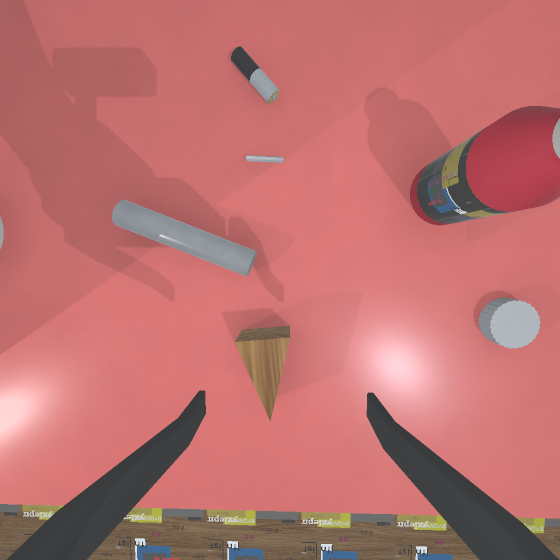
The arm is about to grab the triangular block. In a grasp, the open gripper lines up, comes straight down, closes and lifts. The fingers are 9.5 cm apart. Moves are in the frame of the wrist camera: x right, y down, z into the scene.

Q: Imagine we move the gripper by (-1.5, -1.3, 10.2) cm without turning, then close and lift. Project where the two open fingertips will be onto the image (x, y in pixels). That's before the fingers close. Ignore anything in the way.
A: (217, 343) and (318, 344)

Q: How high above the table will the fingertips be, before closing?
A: 1.5 cm

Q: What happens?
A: It's held firmly, and lifts cleanly.
